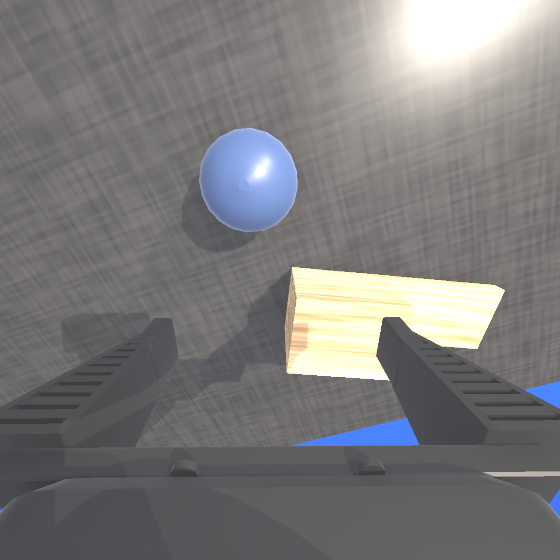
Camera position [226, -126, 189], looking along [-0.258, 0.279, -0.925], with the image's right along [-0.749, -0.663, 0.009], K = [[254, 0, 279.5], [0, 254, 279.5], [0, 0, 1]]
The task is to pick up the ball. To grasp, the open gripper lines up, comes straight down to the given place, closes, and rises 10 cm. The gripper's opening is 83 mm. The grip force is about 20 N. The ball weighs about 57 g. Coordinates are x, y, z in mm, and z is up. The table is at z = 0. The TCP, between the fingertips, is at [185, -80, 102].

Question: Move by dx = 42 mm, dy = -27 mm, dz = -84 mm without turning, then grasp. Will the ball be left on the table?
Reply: No.

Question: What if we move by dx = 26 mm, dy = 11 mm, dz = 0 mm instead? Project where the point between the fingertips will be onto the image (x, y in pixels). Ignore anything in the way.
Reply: [209, 318]

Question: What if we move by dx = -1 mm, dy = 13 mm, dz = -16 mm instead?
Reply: [261, 336]
